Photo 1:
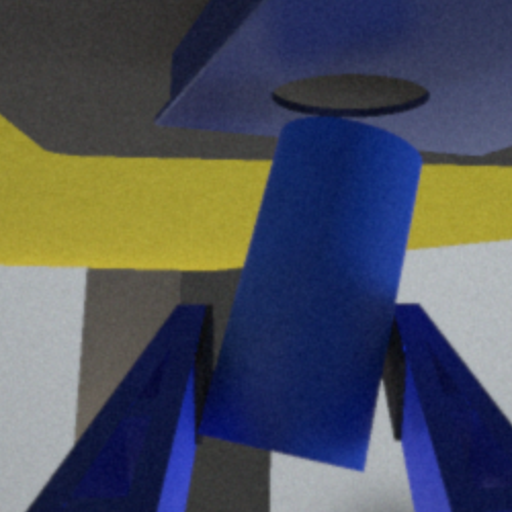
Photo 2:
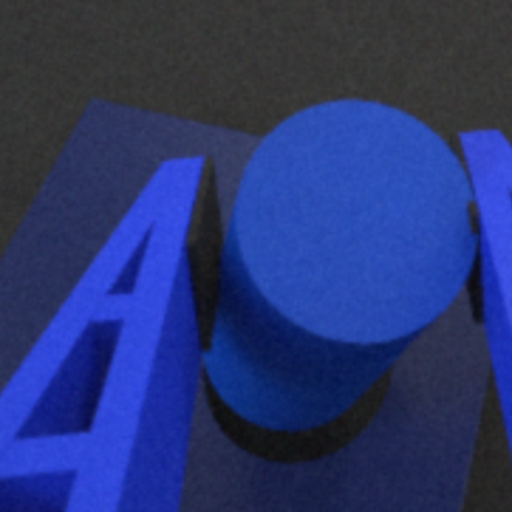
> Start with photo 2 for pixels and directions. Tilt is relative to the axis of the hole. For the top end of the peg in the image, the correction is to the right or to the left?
left

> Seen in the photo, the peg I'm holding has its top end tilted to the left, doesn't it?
No

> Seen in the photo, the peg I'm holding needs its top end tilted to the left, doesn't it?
Yes

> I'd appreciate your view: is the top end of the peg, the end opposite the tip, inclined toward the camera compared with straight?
Yes

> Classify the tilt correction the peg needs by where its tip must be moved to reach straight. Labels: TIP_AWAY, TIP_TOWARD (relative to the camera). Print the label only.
TIP_TOWARD

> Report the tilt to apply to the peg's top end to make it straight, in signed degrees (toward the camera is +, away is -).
-12.3°
